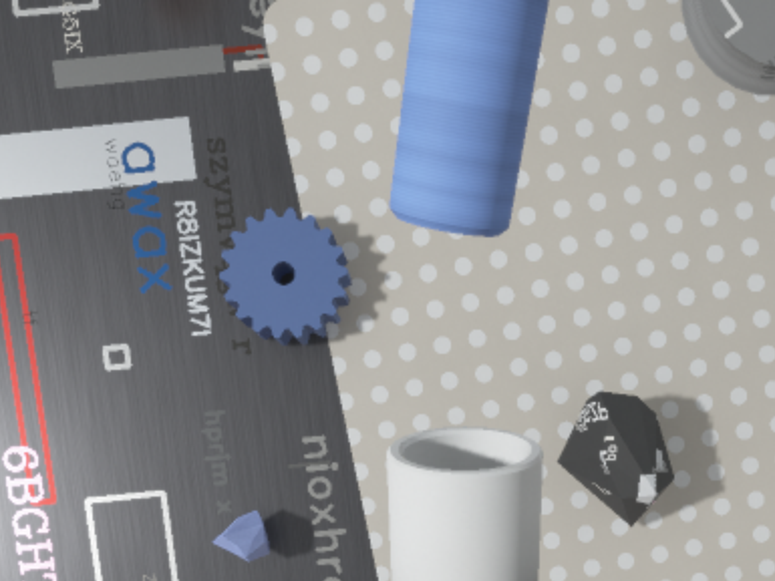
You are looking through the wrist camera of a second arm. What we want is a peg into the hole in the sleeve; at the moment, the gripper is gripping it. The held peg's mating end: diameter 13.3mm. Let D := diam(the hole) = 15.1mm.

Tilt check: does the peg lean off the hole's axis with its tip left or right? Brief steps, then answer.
Tip at [448, 225]
10 mm back along its center line: [463, 125]
If it were straight, that would be at [447, 124]
The difference has a component of 15.5 px right
At about 9.5 px/mm, that's 15.5 / 9.5 = 1.6 mm
Its back end leans asin(1.6 / 10) = 9° that way, so its tip points left
Answer: left
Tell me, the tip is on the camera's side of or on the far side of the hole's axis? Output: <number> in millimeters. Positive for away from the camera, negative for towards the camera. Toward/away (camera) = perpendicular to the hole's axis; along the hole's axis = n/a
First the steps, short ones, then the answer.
Tip at [448, 225], hole at [465, 448]
Gap along the axis ≈ 25.4 mm
Pushed straight in, it lands at [449, 448]
Its miss has a component of 0.5 px away from the camera
Scale that way ≈ 2.55 px/mm
Offset = 0.5 / 2.55 = 0.2 mm
Answer: 0.2
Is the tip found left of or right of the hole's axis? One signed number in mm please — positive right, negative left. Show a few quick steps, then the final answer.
Tip at [448, 225], hole at [465, 448]
Gap along the axis ≈ 25.4 mm
Pushed straight in, it lands at [449, 448]
Its miss has a component of 15.2 px left
Scale that way ≈ 8.25 px/mm
Offset = 15.2 / 8.25 = 1.8 mm
Answer: -1.8
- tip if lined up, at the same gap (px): [465, 225]
